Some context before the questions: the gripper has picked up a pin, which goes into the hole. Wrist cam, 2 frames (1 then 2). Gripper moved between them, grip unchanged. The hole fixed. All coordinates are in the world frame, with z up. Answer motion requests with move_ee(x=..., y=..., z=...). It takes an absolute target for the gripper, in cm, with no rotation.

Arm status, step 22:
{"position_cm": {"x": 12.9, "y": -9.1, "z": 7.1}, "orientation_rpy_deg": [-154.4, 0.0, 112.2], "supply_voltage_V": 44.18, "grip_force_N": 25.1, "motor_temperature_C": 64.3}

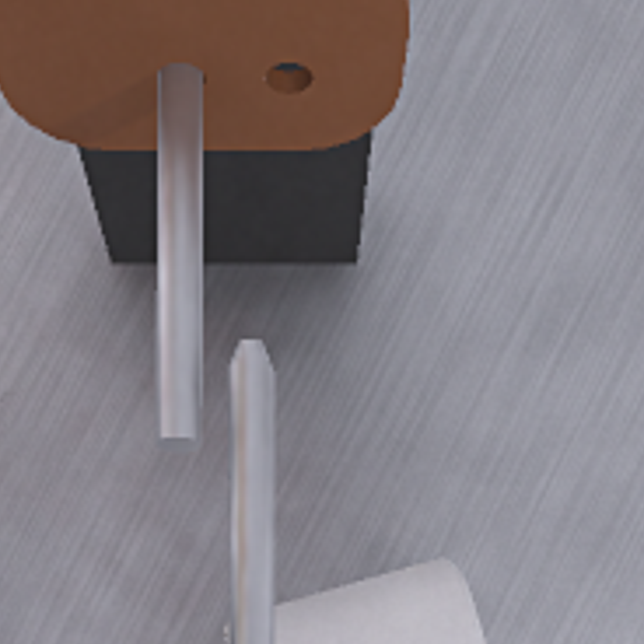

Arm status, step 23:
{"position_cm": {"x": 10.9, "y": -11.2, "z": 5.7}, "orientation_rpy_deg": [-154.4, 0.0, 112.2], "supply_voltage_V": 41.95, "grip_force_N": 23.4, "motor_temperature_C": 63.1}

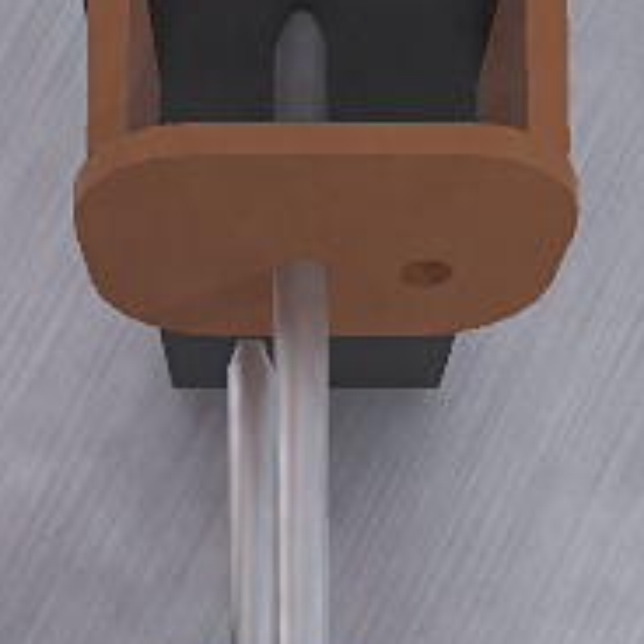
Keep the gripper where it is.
move_ee(x=10.9, y=-11.2, z=5.7)
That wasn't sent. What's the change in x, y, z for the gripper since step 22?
{"x": -2.0, "y": -2.1, "z": -1.4}
